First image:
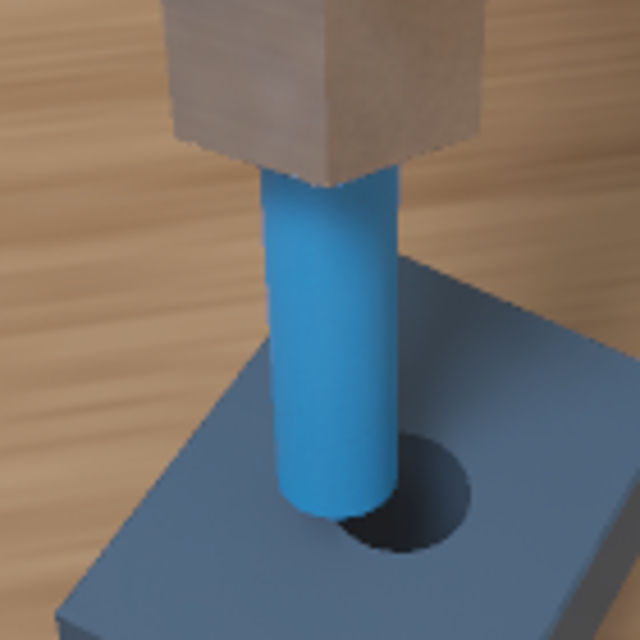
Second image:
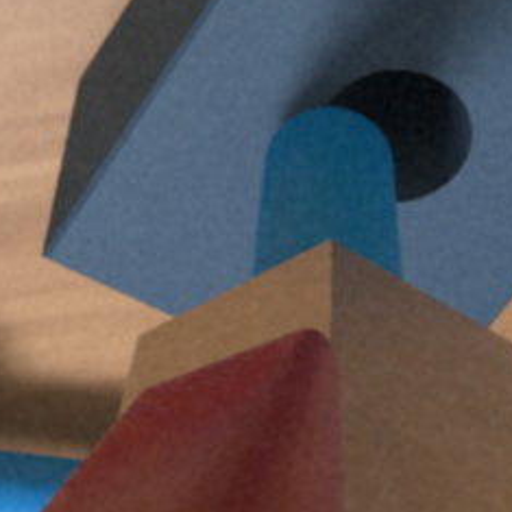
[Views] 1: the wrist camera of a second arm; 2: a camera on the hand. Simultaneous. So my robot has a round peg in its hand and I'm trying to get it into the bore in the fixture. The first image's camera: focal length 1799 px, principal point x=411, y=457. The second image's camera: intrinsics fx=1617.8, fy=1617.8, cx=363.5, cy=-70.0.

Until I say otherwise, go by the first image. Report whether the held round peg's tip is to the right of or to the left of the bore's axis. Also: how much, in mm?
Left, 6.0 mm

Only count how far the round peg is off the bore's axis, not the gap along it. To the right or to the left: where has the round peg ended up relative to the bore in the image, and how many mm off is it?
To the left, 6.0 mm

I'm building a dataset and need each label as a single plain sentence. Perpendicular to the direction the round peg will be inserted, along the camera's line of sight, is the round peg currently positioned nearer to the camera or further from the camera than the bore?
It is positioned nearer to the camera.

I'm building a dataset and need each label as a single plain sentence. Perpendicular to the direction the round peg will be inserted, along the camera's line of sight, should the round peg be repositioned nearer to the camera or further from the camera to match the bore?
It should be repositioned further from the camera.

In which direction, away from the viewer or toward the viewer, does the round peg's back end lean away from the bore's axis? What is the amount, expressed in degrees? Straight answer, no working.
Away, 10 degrees

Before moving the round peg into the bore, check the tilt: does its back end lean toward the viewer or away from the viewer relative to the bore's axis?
Away

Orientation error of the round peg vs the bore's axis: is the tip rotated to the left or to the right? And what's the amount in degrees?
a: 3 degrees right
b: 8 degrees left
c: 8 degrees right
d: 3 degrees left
a

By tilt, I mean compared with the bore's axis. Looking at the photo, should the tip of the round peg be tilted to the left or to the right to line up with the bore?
To the left.
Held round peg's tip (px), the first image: x=337, y=475
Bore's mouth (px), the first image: x=398, y=491
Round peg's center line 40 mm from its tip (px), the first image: x=328, y=116
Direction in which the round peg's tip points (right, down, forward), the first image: [-0.01, 0.72, 0.70]
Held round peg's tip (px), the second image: x=328, y=168
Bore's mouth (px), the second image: x=394, y=137
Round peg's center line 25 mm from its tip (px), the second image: x=326, y=302
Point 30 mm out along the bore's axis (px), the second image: x=423, y=359
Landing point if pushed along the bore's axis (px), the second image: x=326, y=144
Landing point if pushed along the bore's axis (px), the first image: x=336, y=497
